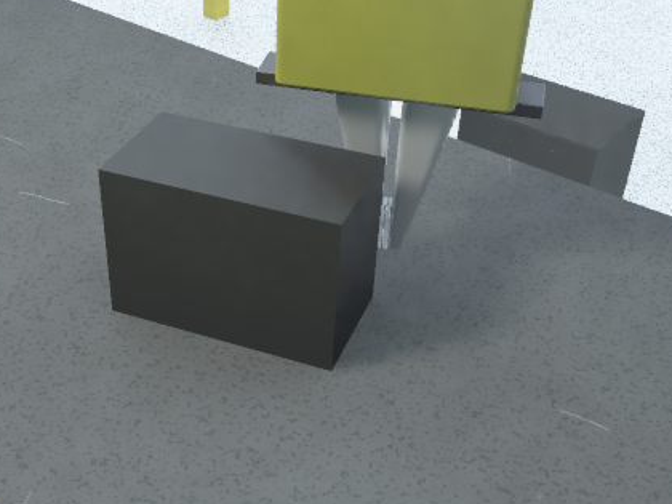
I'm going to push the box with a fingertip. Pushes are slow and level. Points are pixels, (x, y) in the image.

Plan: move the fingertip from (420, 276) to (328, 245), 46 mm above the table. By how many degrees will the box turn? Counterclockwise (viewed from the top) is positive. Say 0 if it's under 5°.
0
